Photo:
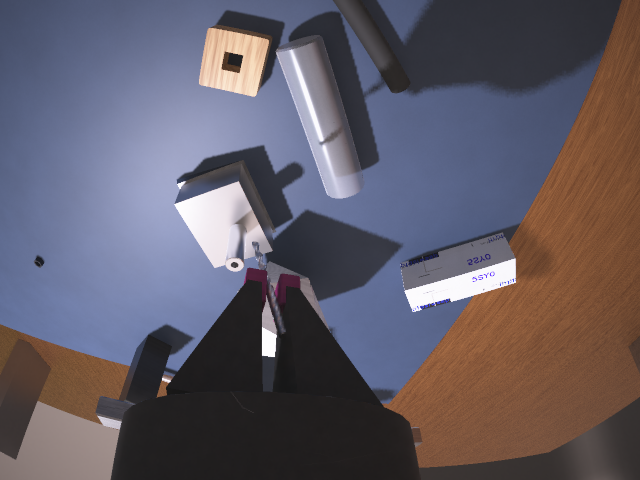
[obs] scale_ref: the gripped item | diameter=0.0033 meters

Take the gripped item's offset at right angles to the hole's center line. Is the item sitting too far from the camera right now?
No
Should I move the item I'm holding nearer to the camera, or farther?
I should move it farther.
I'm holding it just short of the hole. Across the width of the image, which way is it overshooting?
To the right.
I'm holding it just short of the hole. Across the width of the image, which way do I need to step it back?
To the left.
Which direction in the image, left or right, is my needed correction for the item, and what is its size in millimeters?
Left, 9.3 mm
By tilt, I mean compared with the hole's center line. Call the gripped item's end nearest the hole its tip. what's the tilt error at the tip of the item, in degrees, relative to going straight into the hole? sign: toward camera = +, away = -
-7.6°
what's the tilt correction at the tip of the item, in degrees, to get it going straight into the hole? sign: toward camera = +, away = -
+7.6°
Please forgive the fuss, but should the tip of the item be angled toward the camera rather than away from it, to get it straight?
Yes
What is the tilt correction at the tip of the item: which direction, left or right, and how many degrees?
Right, 10.0°
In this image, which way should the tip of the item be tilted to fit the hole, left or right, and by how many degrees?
Right, 10.0 degrees
